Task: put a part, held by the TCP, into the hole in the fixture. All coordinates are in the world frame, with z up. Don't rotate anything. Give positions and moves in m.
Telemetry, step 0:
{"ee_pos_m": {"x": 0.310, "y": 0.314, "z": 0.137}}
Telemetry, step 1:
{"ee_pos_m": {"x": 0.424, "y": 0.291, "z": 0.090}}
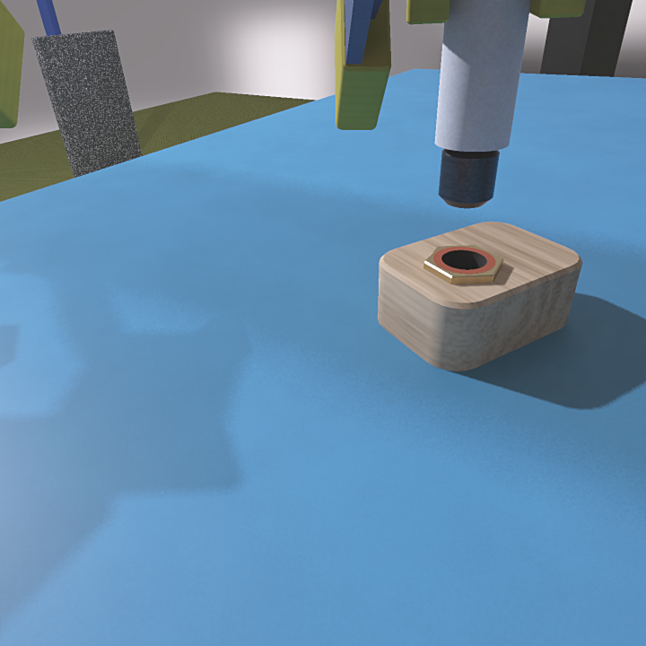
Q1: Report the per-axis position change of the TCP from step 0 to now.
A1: {"x": 0.114, "y": -0.023, "z": -0.047}

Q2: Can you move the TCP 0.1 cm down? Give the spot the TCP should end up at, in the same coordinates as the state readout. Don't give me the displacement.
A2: {"x": 0.424, "y": 0.291, "z": 0.089}
